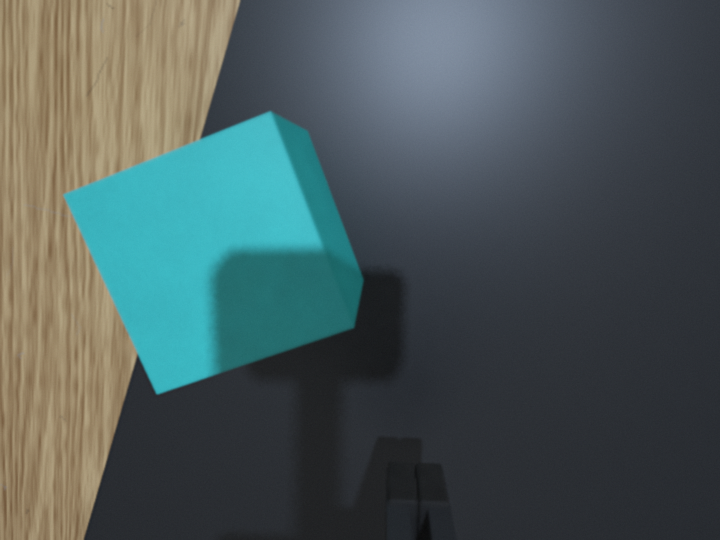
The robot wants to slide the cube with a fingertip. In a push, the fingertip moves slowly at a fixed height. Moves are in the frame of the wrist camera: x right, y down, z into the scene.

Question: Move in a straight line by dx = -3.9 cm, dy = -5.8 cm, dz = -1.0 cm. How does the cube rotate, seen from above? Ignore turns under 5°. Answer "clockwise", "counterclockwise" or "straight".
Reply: straight

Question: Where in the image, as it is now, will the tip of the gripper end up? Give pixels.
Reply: (266, 288)

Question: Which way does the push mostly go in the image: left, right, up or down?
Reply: up

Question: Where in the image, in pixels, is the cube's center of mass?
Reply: (242, 245)

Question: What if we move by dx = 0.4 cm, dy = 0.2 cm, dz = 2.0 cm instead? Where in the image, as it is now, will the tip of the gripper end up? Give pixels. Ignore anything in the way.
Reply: (420, 475)
